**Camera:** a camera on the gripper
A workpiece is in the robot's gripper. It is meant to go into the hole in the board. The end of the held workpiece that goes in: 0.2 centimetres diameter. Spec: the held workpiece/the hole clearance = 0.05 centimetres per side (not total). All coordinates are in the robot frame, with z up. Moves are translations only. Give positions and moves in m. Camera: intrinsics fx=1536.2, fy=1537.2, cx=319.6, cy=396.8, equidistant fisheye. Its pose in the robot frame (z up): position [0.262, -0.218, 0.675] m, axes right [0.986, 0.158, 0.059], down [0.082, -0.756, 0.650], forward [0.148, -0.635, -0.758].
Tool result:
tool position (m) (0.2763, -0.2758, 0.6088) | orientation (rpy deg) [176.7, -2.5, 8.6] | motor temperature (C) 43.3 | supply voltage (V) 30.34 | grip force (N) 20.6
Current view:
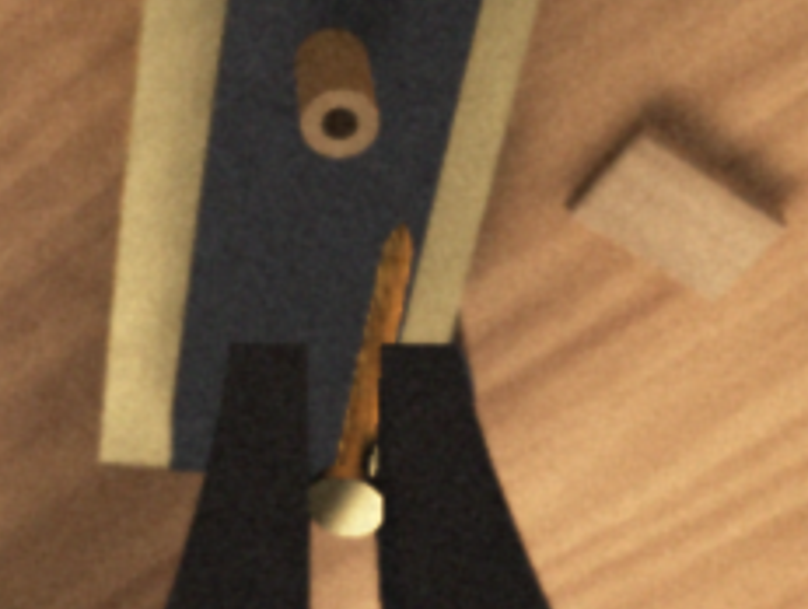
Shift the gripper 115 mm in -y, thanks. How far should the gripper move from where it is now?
(0.0000, -0.1150, 0.0000)
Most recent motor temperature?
43.3 C
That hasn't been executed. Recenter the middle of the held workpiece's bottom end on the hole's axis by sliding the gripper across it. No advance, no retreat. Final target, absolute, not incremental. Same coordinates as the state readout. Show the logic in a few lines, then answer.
Now at (0.2763, -0.2758, 0.6088)
Move by (-0.0030, -0.0018, 0.0000)
x: 0.2763 - 0.0030 = 0.2733
y: -0.2758 - 0.0018 = -0.2776
z: 0.6088 + 0.0000 = 0.6088
Answer: (0.2733, -0.2776, 0.6088)
